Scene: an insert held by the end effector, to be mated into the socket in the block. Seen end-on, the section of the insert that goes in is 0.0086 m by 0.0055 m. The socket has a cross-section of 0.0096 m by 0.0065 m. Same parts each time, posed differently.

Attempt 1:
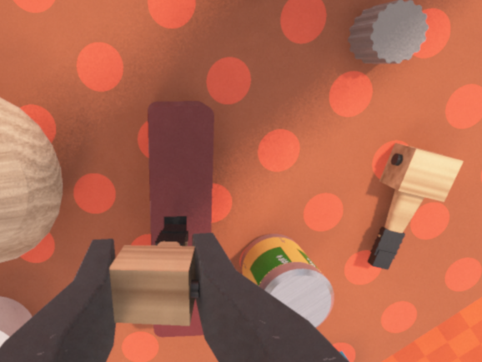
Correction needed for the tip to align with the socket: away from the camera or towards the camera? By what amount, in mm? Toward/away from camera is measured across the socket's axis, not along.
0.0 mm
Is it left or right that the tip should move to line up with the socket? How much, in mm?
right, 0.1 mm
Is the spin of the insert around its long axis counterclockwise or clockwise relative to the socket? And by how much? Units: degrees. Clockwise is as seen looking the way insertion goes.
counterclockwise, 2°
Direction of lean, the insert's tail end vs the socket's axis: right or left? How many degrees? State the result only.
left, 11°
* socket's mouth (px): x=175, y=223
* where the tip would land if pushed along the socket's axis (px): x=175, y=223
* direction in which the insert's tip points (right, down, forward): [0.14, -0.35, 0.93]

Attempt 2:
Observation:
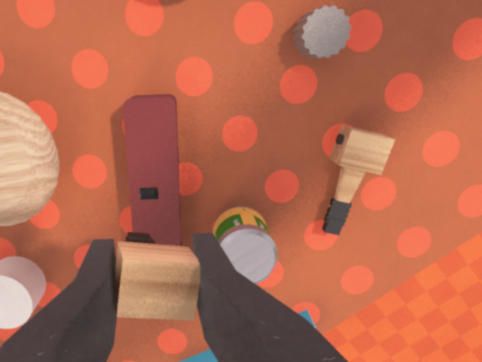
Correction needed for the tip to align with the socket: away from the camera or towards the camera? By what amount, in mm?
towards, 2.8 mm
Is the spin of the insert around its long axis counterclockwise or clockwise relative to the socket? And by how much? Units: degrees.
clockwise, 10°
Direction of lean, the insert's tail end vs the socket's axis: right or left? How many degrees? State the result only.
right, 10°
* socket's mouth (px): x=149, y=193
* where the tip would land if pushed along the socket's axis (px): x=149, y=198
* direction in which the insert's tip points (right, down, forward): [-0.18, -0.25, 0.95]
